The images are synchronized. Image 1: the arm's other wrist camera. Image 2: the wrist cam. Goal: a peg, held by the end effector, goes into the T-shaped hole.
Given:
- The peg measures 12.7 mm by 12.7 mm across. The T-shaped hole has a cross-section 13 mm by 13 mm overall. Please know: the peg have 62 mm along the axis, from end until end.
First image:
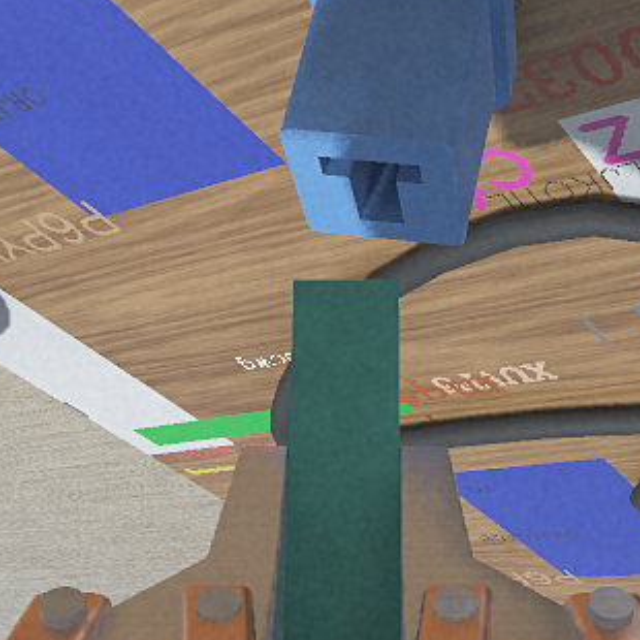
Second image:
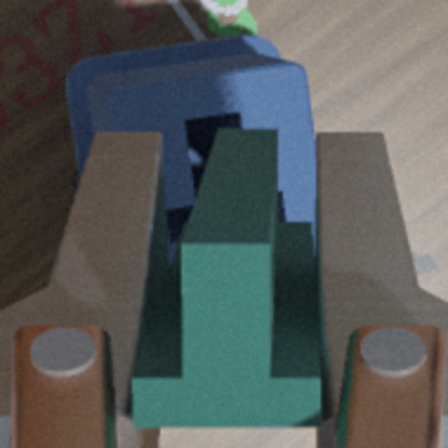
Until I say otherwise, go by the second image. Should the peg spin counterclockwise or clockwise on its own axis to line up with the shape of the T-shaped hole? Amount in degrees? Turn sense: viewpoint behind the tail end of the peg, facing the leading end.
counterclockwise, 7°
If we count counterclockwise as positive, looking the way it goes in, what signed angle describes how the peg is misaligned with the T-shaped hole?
-7°
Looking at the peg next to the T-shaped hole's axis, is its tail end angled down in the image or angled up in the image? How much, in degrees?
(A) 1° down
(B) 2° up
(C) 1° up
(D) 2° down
D
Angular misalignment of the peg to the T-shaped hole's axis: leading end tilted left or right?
right
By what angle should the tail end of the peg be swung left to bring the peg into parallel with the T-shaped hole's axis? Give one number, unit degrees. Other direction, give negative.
-12
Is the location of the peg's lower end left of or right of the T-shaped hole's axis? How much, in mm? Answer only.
0.0 mm
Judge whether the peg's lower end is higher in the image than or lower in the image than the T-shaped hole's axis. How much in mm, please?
higher, 0.1 mm
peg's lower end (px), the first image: (347, 308)
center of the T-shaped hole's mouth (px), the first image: (375, 192)
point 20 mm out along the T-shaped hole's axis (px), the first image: (342, 327)
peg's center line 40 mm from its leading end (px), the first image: (344, 611)
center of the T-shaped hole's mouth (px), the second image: (220, 175)
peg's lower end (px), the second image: (248, 192)
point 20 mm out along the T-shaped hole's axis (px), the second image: (253, 196)
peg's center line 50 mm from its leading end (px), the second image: (232, 299)
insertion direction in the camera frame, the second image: [-0.20, -0.16, 0.97]
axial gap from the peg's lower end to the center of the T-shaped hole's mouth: 17.1 mm
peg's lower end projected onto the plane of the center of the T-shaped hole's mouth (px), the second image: (220, 174)
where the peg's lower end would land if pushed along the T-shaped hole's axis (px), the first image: (375, 192)
